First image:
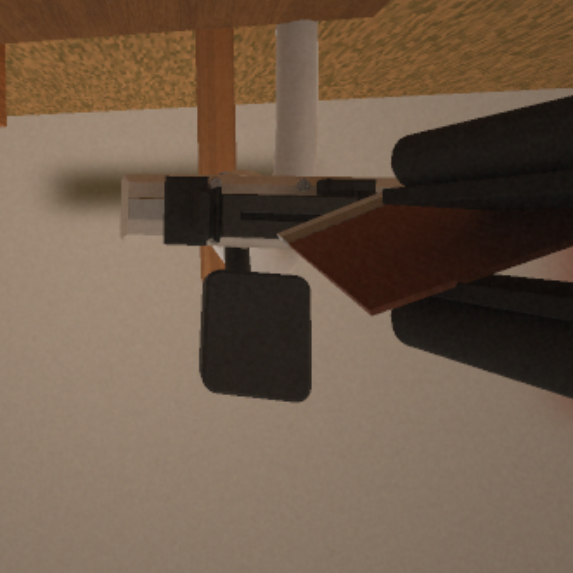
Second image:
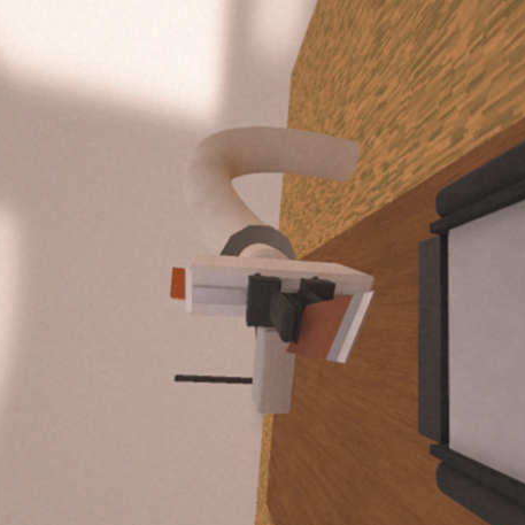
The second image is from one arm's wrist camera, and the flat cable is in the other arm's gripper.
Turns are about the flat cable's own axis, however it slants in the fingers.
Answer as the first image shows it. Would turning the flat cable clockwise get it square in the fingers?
Yes

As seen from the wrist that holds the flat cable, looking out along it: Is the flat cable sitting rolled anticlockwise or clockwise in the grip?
Anticlockwise

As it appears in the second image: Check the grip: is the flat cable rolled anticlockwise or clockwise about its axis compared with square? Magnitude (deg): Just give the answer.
Clockwise, 25 degrees

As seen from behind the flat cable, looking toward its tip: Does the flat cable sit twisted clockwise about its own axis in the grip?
No
